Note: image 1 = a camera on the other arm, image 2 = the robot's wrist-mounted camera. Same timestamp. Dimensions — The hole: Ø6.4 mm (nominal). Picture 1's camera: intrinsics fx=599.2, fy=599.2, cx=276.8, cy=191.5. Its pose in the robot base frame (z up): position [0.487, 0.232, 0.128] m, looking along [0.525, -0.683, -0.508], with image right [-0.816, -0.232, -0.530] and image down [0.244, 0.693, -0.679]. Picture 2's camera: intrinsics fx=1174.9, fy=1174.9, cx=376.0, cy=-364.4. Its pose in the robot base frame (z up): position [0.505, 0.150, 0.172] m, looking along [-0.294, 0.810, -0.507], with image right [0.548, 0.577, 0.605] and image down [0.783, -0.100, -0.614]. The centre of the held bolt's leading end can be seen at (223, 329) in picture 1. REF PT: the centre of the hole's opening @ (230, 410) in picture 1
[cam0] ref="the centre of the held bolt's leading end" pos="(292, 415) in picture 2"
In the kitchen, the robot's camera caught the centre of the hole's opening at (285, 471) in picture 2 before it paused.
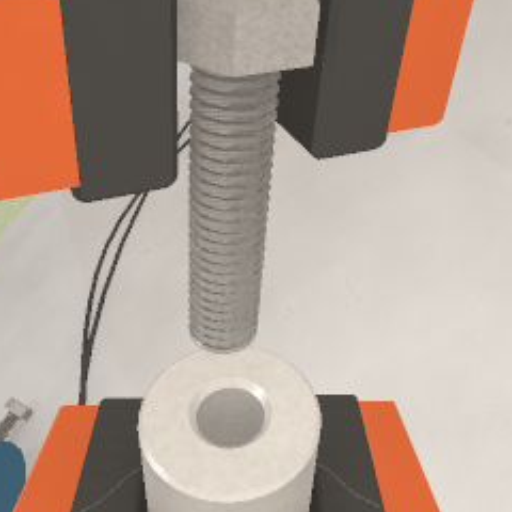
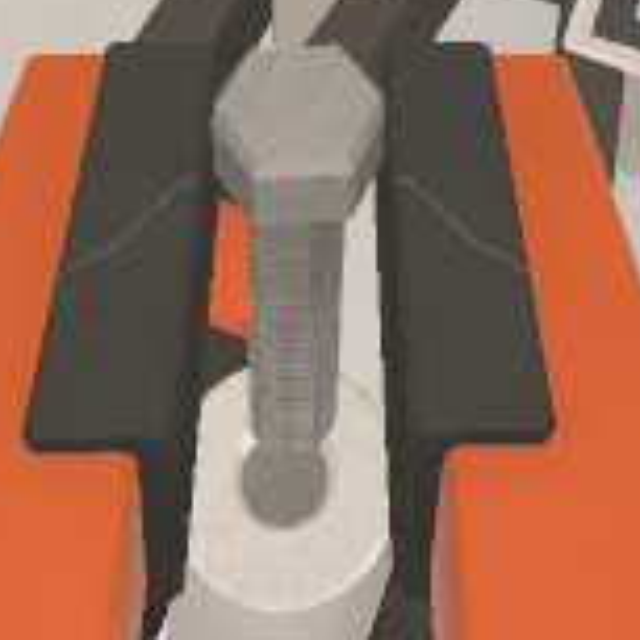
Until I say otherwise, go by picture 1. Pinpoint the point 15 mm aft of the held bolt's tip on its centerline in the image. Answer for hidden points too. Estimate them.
(230, 180)
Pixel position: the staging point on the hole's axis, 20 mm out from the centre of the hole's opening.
(232, 238)
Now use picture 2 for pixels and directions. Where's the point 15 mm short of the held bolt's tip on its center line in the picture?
(295, 267)
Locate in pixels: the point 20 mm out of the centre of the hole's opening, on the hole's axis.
(298, 290)
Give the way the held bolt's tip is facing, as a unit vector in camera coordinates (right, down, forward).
[-0.04, 0.90, 0.43]
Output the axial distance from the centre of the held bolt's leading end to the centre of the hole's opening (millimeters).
9.2
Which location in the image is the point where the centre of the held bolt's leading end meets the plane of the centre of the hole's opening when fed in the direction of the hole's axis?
(286, 493)
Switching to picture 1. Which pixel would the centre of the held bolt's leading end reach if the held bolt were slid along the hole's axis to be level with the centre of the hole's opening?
(223, 399)
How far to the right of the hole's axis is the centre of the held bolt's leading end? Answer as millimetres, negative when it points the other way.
-0.7
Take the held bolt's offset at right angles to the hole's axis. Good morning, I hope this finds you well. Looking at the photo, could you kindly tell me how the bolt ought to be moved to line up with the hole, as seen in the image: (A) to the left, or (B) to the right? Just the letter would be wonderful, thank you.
B
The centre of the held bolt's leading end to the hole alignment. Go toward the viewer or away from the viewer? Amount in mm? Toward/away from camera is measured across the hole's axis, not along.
1.3 mm toward
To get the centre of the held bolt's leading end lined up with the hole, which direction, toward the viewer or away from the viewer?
toward
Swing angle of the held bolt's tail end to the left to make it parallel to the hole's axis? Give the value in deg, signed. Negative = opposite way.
2
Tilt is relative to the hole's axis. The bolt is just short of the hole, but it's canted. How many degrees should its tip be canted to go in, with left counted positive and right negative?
-2°
